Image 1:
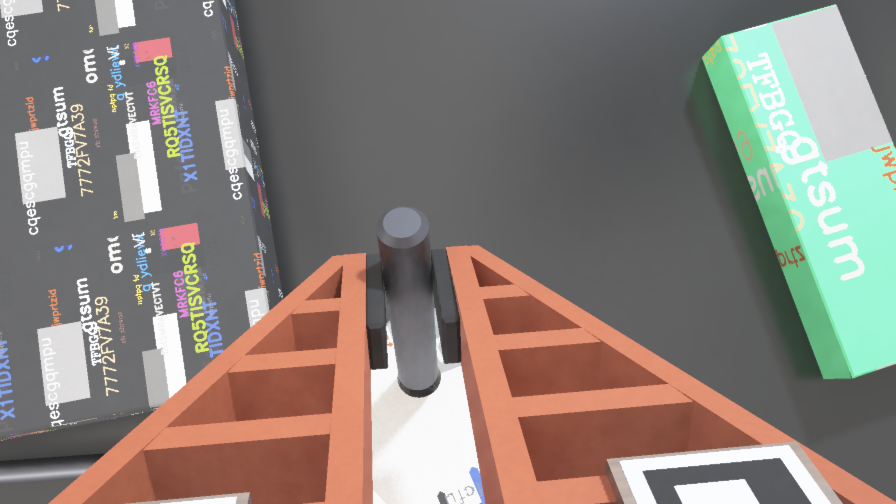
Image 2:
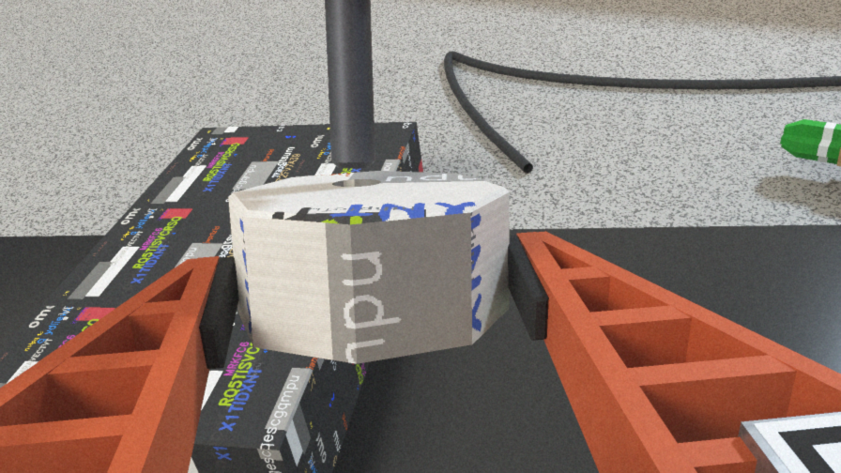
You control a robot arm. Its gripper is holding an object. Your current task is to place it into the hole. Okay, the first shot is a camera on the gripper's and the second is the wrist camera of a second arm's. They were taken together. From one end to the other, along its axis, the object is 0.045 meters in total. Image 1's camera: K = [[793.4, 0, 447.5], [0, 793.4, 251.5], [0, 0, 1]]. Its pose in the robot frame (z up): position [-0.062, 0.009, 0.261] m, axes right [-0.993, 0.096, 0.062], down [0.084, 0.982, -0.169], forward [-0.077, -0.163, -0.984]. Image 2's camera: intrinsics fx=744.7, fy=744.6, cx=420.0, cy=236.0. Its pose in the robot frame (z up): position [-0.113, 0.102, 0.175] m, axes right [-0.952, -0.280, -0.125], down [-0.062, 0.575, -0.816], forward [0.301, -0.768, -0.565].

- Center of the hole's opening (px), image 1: (419, 377)
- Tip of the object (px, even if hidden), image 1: (418, 374)
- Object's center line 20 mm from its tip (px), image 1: (412, 317)
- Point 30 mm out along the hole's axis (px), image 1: (413, 298)
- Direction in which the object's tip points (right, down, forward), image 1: [0.02, 0.58, 0.82]
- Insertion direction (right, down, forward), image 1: [0.00, 0.53, 0.85]
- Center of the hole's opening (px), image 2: (356, 182)
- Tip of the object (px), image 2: (353, 167)
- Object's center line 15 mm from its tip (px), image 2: (350, 72)
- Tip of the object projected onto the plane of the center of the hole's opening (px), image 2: (354, 183)
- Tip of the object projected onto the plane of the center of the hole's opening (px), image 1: (418, 380)

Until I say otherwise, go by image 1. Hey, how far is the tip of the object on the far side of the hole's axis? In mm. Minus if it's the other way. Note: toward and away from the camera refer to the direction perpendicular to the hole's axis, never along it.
-0.6

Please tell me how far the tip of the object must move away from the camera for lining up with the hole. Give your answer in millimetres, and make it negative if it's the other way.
0.6

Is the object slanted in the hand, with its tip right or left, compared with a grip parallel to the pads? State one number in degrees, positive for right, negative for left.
1.7

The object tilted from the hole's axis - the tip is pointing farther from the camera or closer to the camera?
Closer

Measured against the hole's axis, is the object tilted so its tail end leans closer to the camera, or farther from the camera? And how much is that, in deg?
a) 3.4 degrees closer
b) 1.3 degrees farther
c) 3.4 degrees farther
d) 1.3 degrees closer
c
